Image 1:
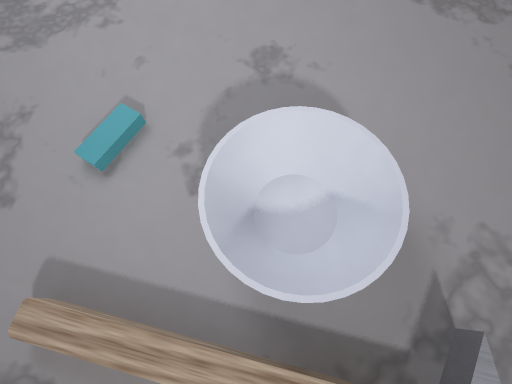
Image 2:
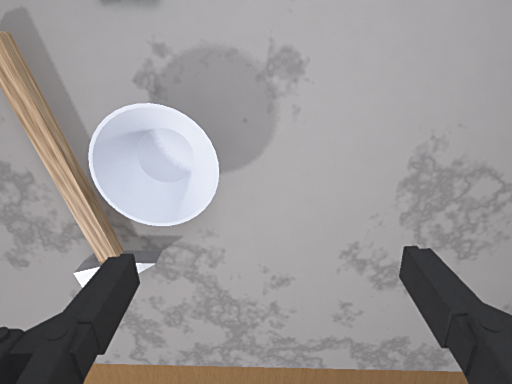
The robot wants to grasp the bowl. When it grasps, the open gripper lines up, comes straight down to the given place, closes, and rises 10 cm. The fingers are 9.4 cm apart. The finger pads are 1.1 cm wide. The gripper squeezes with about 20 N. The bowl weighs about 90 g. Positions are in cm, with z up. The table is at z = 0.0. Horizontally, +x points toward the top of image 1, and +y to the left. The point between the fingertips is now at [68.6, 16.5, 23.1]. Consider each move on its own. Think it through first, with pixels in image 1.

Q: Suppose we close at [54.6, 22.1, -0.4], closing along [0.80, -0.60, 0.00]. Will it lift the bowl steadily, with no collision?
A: Open fingertips: [199, 330] and [285, 215]
Their height above the table: -0.4 cm
Way in: a finger hits the hammer at [197, 344].
Answer: No

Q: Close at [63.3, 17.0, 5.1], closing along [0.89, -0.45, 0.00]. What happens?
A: Open fingertips: [293, 173] and [352, 57]
Their height above the table: 5.1 cm
Way in: clear.
Between the pads: nothing. They close 0.8 cm short of it.
Answer: The fingers miss it, and close on air.
